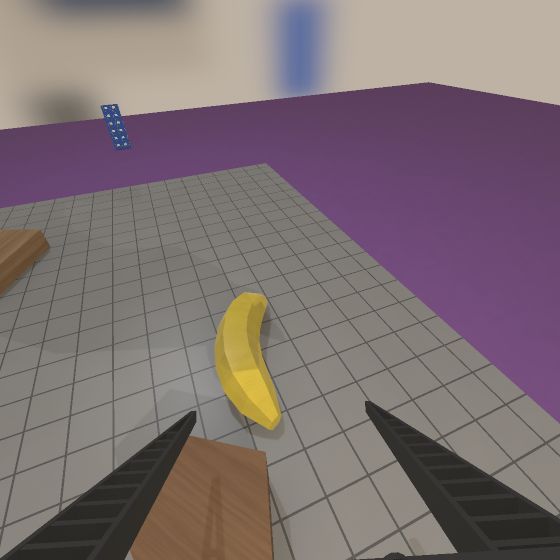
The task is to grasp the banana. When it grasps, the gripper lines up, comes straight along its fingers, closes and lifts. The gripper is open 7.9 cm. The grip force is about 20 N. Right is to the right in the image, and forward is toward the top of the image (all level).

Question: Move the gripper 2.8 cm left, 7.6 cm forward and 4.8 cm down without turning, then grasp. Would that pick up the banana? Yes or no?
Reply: Yes

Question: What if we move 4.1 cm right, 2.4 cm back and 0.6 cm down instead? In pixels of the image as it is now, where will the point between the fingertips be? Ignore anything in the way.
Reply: [379, 472]

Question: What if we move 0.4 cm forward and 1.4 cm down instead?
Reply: [281, 418]

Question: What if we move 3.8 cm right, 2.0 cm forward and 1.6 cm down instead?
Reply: [351, 391]

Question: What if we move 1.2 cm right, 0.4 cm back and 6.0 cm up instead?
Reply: [313, 331]

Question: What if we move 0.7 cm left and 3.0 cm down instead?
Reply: [270, 440]

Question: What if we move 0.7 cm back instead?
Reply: [281, 425]

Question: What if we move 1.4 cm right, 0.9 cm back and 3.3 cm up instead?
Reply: [315, 389]
